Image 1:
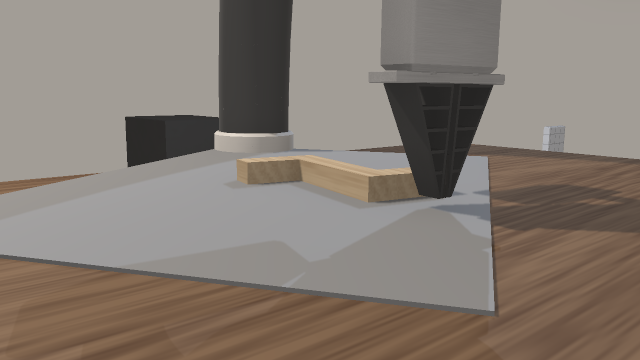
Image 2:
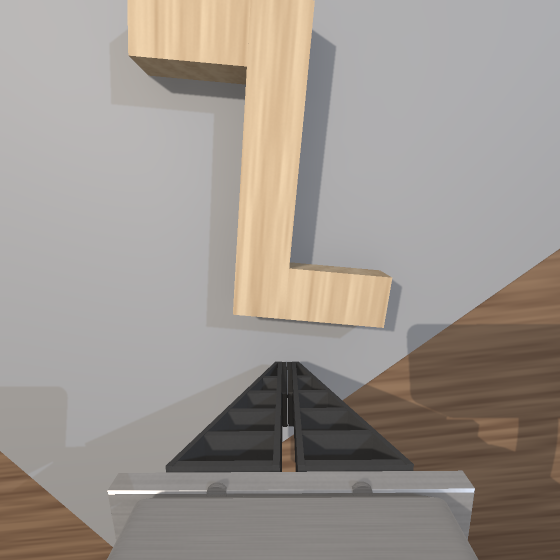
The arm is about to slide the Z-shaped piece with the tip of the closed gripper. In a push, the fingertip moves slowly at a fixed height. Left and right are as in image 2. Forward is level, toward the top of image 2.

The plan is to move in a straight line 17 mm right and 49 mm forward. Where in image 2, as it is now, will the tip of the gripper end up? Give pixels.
(327, 272)

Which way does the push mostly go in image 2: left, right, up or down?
up

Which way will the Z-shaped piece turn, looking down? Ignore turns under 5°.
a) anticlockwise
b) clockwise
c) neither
a

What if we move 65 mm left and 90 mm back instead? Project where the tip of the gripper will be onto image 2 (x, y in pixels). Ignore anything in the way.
(163, 529)

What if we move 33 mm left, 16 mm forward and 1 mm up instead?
(214, 343)
